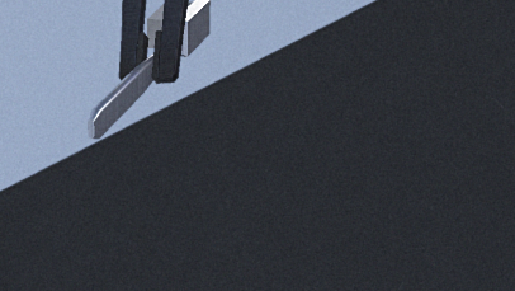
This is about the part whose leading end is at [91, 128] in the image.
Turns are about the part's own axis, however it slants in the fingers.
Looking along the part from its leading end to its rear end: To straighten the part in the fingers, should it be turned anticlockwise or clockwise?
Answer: anticlockwise
